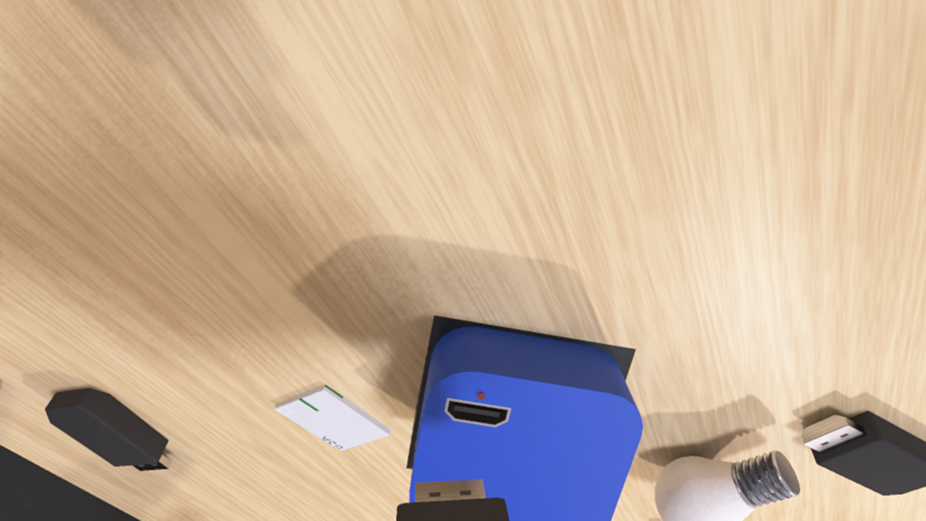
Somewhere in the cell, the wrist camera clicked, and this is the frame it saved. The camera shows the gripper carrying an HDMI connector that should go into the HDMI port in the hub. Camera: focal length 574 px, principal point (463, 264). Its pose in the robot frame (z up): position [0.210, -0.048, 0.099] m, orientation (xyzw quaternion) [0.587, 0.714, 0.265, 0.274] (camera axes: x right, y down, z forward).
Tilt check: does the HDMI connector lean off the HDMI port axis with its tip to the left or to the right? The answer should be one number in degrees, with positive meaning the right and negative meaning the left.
-5
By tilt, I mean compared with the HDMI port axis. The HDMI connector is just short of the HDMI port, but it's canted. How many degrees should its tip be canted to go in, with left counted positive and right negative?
-5°
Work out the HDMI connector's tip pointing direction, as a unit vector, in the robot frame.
[0.49, -0.07, -0.87]
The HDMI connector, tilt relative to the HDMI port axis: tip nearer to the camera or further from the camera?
Further
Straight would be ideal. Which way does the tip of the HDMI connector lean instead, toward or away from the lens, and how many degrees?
Away from the lens, 5°
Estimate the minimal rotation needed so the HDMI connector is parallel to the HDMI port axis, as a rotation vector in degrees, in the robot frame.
[4, 6, 2]
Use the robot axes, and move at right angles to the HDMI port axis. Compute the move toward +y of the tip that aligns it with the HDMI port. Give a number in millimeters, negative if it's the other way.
5
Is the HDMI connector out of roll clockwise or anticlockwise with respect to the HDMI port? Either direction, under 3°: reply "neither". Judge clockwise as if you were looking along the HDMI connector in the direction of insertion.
Anticlockwise
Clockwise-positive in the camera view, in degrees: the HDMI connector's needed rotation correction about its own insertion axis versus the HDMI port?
11°
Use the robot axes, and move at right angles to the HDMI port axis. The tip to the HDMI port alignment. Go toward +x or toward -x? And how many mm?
4 mm -x
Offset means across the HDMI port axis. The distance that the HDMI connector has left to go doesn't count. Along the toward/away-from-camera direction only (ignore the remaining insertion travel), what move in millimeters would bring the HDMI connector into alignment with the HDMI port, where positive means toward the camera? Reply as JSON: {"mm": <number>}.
{"mm": 3}
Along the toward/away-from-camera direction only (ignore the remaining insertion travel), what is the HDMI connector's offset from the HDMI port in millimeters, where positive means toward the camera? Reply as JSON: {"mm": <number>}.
{"mm": -3}
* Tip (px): (449, 489)
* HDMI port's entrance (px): (476, 413)
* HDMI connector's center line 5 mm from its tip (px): (450, 505)
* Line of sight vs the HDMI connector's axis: 38°
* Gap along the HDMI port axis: 22 mm
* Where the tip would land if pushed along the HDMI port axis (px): (452, 424)
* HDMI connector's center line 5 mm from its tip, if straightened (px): (448, 507)
